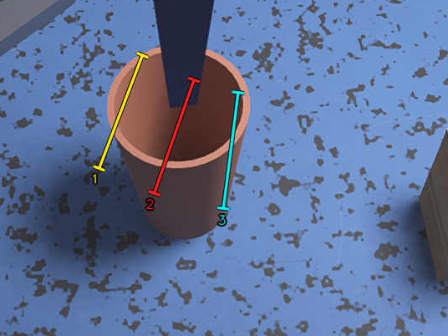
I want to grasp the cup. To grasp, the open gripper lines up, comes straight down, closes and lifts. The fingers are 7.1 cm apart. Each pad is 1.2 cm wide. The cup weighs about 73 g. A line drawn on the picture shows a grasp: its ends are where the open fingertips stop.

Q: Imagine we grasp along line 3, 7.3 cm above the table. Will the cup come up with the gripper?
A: No
